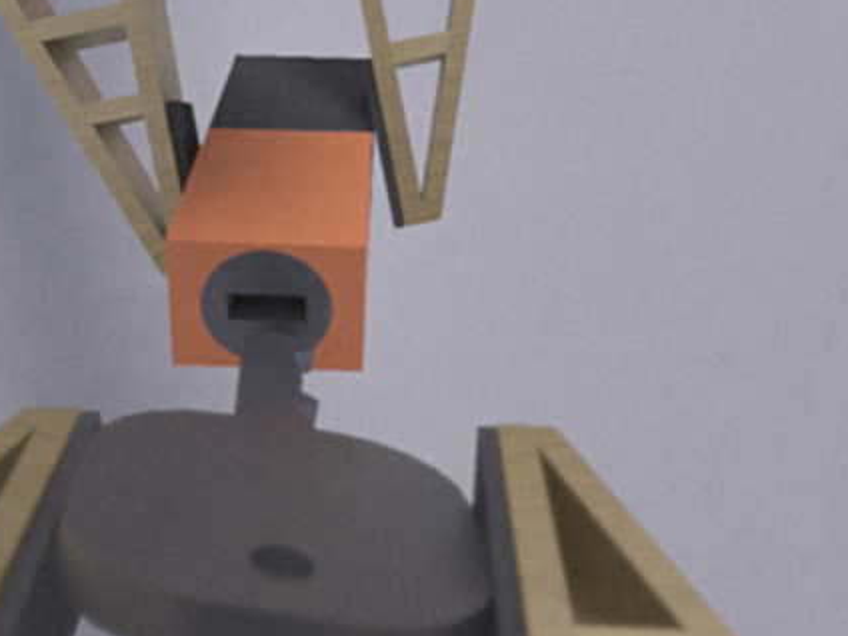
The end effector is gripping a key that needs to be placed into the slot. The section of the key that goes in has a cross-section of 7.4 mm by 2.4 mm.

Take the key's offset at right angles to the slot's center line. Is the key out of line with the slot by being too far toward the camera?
No

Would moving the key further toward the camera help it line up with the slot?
Yes

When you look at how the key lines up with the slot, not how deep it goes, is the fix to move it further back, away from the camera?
No

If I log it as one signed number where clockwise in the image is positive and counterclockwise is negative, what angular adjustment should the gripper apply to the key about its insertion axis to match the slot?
-11°

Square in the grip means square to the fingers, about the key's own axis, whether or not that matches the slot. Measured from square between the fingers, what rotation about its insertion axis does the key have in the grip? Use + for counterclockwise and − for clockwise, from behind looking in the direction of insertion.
-10°

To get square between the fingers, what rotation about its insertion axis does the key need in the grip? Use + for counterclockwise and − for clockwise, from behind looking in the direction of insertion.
10°

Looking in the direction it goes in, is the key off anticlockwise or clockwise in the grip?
clockwise

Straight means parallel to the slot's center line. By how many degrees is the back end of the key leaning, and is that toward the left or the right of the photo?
2°, toward the right.

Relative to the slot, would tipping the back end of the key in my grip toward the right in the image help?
No

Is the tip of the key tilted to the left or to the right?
The tip is tilted to the left.

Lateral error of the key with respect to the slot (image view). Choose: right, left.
Right

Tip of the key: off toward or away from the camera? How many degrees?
Away, 19°

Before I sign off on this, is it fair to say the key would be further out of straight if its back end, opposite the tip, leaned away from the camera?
No

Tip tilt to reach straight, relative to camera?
19° toward the camera.
